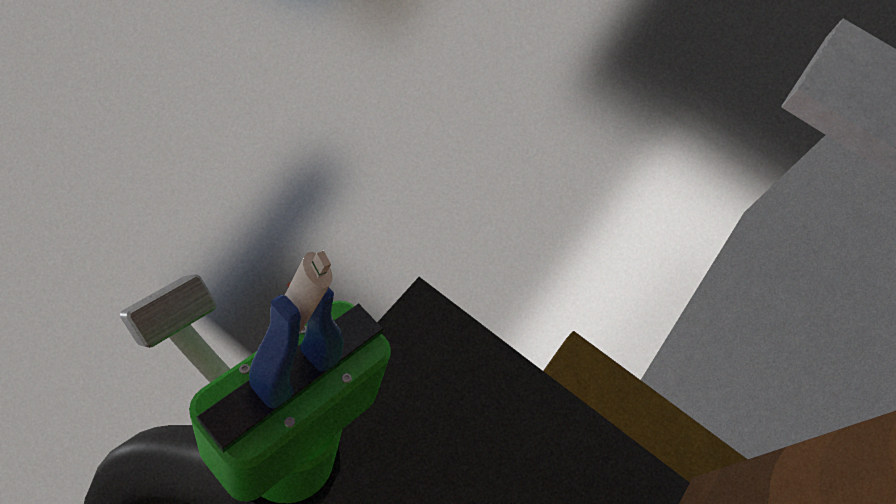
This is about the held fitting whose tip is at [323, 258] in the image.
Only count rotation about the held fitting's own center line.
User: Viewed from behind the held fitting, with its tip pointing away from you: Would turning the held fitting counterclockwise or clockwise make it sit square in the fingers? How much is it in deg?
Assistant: Clockwise, 11 degrees
